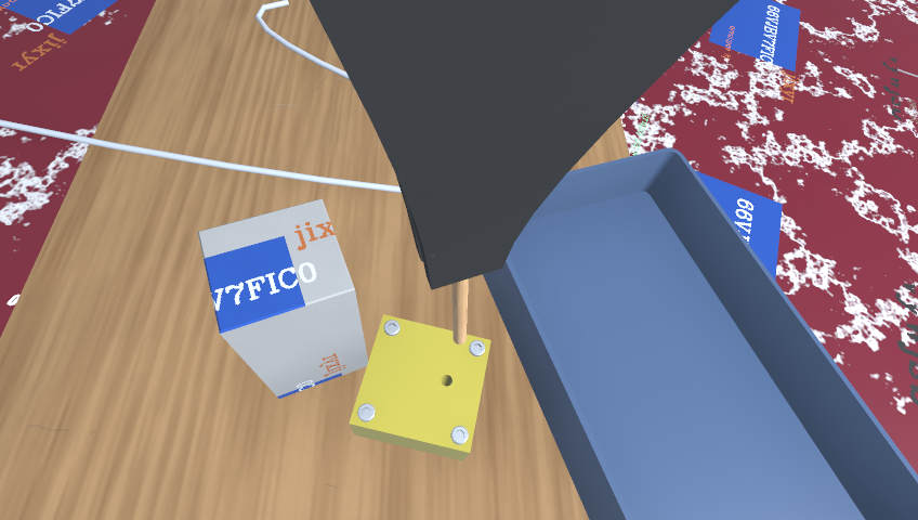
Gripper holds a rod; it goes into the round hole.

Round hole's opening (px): [446, 380]
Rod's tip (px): [459, 338]
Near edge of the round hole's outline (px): [444, 386]
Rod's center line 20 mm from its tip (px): [459, 313]
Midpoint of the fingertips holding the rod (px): [458, 261]
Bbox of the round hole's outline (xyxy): [440, 374, 452, 386]
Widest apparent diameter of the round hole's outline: 12 px
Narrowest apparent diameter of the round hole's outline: 11 px
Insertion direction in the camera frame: [-0.11, 0.48, 0.87]
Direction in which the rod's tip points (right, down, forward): [0.00, 0.50, 0.87]
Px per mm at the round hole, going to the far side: 2.4
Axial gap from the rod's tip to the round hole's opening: 51.2 mm
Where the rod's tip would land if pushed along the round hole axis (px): [446, 380]
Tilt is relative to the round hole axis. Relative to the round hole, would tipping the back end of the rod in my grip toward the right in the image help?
Yes
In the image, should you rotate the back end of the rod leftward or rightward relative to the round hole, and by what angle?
Rightward, 6°
